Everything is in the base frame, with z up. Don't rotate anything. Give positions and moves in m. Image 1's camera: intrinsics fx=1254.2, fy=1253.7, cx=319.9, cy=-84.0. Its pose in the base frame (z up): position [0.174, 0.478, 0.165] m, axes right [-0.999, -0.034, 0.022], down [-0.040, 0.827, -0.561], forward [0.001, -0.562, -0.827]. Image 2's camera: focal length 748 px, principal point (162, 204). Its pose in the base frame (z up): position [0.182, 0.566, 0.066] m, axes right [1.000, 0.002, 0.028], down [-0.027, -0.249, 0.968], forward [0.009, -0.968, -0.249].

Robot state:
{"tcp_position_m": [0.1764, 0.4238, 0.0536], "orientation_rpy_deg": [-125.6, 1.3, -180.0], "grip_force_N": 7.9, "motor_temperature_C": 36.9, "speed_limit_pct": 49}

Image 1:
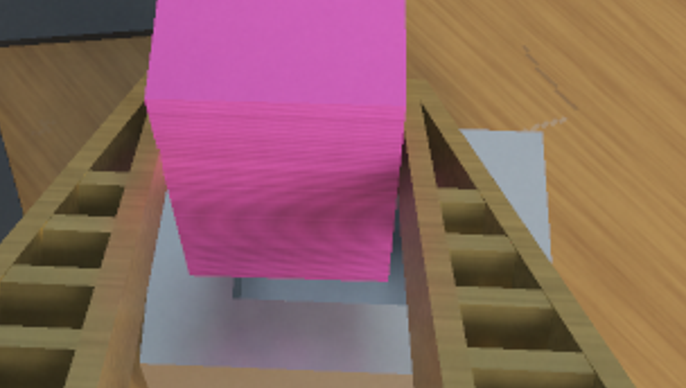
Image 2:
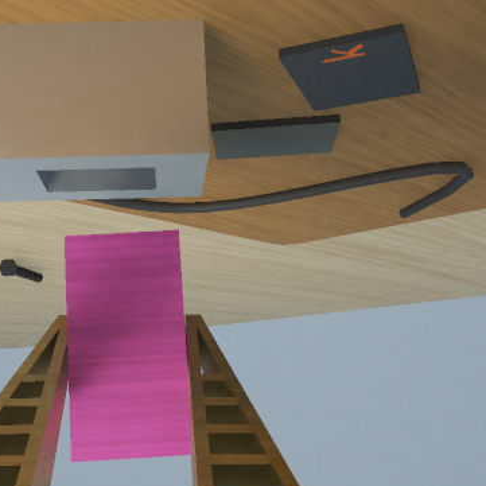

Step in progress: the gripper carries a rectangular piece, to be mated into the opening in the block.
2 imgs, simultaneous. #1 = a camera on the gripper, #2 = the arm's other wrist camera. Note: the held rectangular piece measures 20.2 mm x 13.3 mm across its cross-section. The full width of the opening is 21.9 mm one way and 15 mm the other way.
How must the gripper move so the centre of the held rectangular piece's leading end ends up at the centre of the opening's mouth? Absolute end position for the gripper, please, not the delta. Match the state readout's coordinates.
[0.1718, 0.4214, 0.0414]
